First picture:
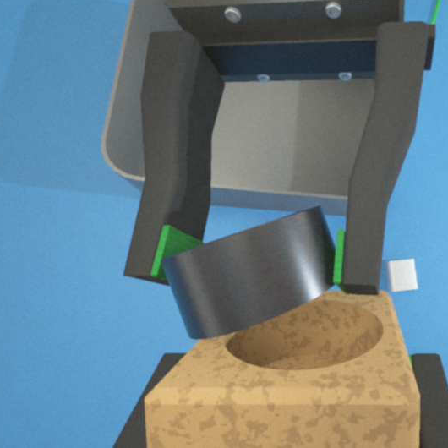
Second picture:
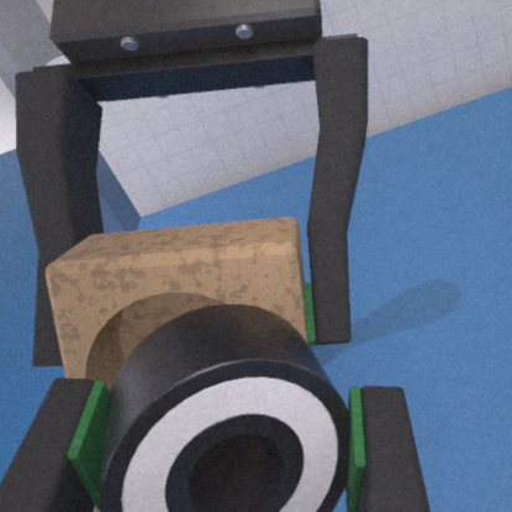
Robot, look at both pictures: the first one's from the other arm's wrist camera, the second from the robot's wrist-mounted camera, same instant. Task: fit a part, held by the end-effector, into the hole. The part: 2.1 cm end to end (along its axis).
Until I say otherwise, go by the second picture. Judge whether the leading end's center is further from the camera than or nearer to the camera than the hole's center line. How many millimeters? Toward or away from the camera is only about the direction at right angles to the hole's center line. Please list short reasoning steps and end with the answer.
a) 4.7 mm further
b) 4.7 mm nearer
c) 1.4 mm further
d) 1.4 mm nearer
The second picture: leading end at x=218, y=402, hole at x=182, y=384
The first picture: leading end at x=270, y=298, hole at x=306, y=326
Let g be the gap along the axis, d the offset away from the second picture's camera, and s the offset to the right in the second picture
s ≈ 8.6 mm
In the second picture it looks 0.7 mm out along the axis: 0.58 g + 0.81 d - 0.05 s = 0.7
In the first picture it looks 8.1 mm out along the axis: 0.91 g + 0.34 d + 0.23 s = 8.1
Solving: g = 8.5 mm, d = -4.7 mm
Answer: b

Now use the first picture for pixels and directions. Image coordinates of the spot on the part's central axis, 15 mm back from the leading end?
x=253, y=249

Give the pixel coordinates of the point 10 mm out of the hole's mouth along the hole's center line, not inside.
x=305, y=293

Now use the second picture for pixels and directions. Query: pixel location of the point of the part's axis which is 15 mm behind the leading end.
x=231, y=454

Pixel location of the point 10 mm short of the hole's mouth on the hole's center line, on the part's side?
x=170, y=413

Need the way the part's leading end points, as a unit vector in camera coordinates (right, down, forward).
[-0.32, -0.19, 0.93]

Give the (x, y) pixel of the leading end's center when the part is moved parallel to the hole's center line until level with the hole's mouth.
x=224, y=378

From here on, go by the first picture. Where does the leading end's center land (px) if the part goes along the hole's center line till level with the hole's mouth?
x=271, y=327
